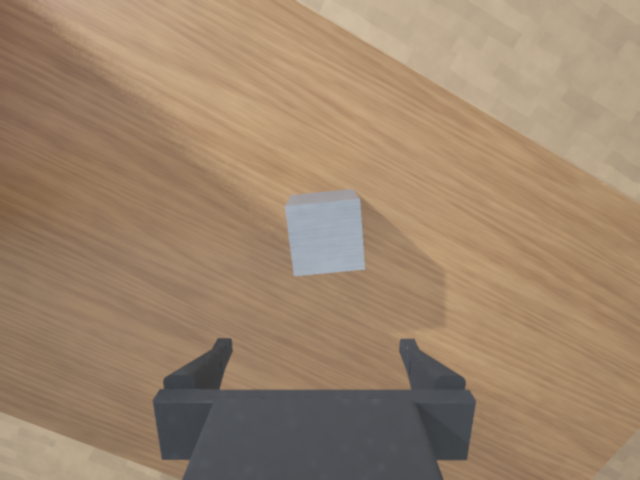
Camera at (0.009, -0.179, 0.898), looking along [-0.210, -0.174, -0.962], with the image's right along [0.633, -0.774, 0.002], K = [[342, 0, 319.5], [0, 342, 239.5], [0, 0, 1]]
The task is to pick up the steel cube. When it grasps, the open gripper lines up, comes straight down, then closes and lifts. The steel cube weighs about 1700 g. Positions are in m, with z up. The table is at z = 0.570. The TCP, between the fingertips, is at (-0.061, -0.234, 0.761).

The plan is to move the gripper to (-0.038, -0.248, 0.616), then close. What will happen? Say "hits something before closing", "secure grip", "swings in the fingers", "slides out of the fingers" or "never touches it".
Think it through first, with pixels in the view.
Open fingertips: (302, 239) and (391, 240)
Their height above the table: 0.046 m
Way in: a finger hits the steel cube at (293, 240).
Answer: hits something before closing

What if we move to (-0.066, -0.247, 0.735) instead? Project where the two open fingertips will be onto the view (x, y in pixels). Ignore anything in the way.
(258, 337) and (399, 337)

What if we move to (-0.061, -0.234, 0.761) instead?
(232, 344) and (399, 344)
